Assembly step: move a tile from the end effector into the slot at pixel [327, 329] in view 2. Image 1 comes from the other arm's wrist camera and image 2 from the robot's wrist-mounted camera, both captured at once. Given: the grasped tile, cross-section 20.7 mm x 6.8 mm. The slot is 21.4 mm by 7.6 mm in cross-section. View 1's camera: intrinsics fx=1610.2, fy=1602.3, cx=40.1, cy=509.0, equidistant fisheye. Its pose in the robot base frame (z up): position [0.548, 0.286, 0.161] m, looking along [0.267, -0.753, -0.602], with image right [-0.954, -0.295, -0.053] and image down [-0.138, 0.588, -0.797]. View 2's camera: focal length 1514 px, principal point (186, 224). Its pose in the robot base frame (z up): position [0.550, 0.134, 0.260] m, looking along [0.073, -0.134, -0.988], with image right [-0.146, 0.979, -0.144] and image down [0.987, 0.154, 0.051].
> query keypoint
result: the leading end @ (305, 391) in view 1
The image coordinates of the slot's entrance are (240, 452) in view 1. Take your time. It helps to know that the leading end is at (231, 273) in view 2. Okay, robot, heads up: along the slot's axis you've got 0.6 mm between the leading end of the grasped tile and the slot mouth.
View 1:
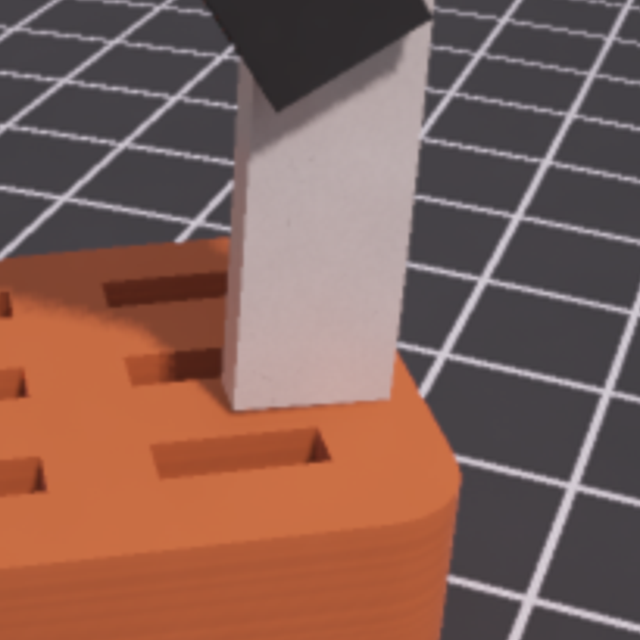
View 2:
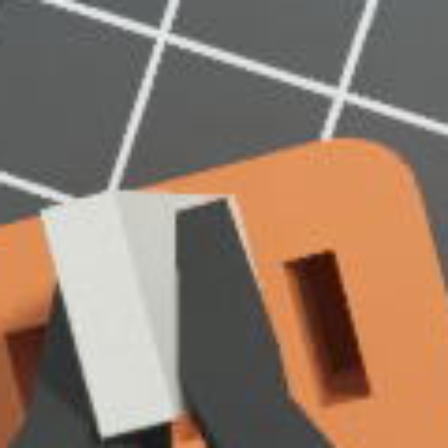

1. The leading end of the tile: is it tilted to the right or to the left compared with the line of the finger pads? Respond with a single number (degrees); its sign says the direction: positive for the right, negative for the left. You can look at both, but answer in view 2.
0
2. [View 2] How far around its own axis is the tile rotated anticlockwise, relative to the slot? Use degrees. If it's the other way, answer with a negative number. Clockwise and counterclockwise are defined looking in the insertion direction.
1
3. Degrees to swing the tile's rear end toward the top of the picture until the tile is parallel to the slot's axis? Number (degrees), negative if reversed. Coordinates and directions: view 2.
-2
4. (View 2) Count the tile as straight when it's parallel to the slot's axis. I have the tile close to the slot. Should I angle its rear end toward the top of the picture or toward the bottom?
Bottom
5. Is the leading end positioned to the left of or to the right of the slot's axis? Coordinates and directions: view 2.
left
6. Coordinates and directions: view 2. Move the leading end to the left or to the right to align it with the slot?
right
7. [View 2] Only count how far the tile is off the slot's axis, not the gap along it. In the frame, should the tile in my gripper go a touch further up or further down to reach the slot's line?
down
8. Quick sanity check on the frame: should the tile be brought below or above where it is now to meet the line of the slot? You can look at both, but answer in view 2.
Below
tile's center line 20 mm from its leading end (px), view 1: (317, 254)
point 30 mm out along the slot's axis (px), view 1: (244, 235)
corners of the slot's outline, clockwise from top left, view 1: (148, 444), (317, 426), (332, 461), (159, 479)
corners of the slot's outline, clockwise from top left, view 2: (281, 262), (333, 248), (372, 396), (320, 408)
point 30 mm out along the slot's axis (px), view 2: (314, 358)
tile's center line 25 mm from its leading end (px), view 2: (205, 282)
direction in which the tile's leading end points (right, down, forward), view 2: [0.16, -0.01, 0.99]
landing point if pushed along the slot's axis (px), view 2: (232, 273)
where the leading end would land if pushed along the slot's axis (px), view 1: (305, 395)
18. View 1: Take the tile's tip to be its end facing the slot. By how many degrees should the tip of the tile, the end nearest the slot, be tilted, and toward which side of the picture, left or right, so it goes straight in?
2° to the right
